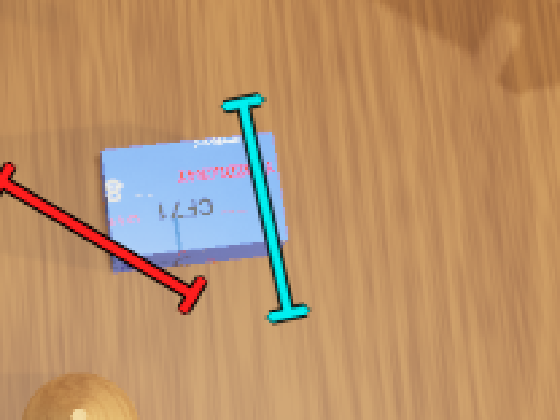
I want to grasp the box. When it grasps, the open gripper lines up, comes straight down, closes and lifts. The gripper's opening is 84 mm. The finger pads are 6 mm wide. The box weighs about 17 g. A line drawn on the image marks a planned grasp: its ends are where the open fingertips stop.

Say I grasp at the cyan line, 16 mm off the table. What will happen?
It's held firmly, and lifts cleanly.
